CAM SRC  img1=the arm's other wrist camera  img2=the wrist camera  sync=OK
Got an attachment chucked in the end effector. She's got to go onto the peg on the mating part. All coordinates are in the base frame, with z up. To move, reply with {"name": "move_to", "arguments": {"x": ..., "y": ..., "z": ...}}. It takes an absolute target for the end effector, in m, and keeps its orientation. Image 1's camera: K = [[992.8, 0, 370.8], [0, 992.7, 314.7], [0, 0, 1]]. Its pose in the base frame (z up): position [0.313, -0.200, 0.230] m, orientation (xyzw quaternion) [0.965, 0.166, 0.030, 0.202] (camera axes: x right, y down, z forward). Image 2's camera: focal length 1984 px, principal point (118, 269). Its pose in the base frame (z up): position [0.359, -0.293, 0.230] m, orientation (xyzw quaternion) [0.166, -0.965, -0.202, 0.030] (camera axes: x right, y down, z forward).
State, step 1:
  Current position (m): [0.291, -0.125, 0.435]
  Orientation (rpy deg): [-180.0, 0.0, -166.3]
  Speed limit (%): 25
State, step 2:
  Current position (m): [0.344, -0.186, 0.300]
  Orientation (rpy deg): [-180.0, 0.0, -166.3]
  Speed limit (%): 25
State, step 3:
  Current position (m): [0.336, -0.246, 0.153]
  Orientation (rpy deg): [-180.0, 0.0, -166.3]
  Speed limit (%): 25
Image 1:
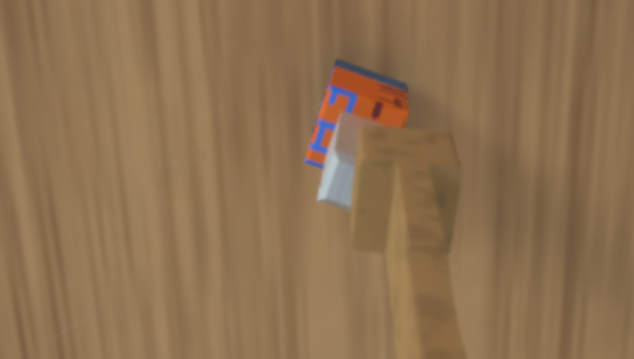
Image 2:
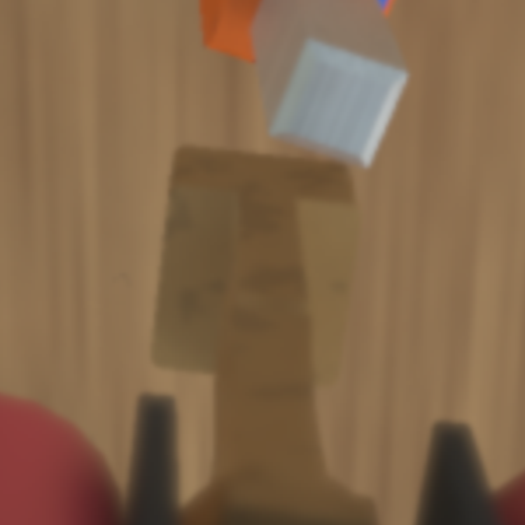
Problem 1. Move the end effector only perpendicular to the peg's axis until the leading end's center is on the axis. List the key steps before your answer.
Now at [0.336, -0.246, 0.153]
Move by [-0.005, -0.009, 0.000]
x: 0.336 - 0.005 = 0.331
y: -0.246 - 0.009 = -0.255
z: 0.153 + 0.000 = 0.153
=> {"name": "move_to", "arguments": {"x": 0.331, "y": -0.255, "z": 0.153}}
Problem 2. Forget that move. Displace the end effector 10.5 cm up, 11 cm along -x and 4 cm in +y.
{"name": "move_to", "arguments": {"x": 0.226, "y": -0.206, "z": 0.258}}
